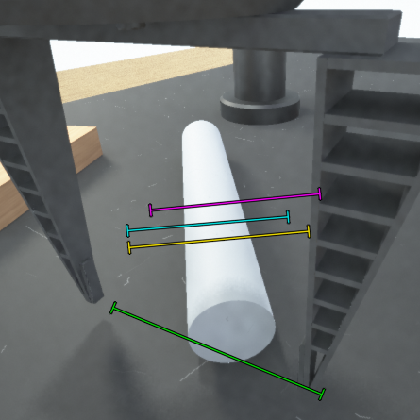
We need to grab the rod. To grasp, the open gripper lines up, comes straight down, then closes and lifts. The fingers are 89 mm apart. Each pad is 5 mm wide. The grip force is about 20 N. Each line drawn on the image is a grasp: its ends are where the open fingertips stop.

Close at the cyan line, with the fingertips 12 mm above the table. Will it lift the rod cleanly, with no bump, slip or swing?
Yes
